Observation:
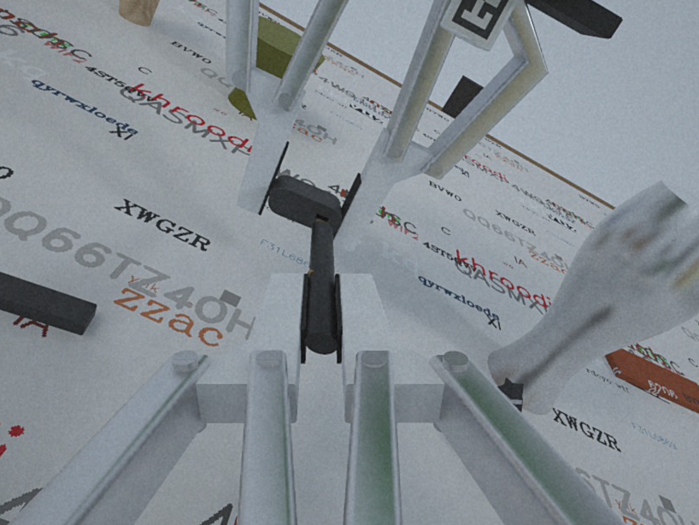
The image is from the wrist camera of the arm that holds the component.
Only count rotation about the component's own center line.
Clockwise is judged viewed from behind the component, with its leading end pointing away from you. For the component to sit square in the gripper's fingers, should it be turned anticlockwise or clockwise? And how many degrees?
Anticlockwise, 23°
